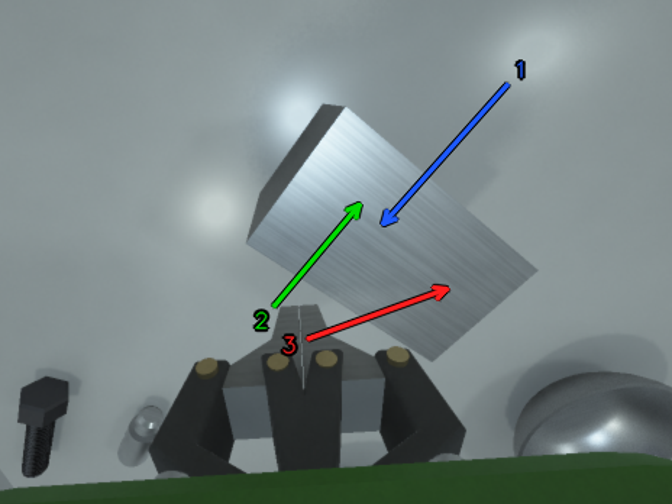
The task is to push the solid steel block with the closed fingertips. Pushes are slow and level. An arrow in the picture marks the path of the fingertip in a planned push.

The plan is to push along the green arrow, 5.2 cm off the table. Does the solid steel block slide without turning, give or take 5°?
No
